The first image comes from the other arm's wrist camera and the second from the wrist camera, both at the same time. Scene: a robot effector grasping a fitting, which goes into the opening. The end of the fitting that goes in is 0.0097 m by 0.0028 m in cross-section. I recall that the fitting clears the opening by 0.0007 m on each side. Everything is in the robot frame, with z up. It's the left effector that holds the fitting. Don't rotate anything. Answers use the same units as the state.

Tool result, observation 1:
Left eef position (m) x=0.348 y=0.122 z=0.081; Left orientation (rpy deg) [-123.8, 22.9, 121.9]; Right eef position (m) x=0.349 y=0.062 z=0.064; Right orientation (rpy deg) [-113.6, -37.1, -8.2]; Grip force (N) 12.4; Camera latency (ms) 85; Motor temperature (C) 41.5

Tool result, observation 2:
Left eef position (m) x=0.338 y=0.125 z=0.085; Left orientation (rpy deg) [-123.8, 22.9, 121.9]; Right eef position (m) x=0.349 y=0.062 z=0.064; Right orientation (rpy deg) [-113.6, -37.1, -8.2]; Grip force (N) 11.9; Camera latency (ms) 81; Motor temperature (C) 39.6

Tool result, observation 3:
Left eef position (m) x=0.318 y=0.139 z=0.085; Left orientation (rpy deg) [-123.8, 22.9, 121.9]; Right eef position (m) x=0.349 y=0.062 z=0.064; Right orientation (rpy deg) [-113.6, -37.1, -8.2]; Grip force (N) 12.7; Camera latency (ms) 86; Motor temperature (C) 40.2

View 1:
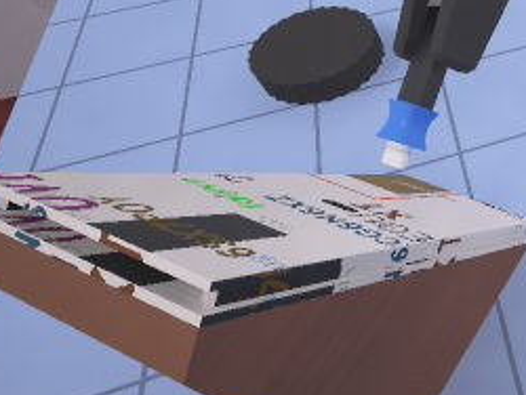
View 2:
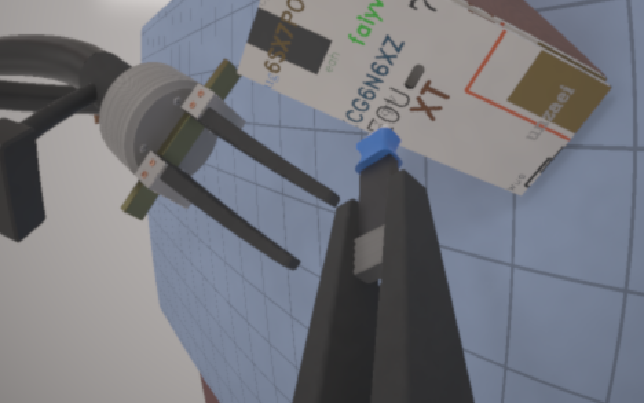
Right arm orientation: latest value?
[-113.6, -37.1, -8.2]
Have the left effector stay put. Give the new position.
x=0.318 y=0.139 z=0.085
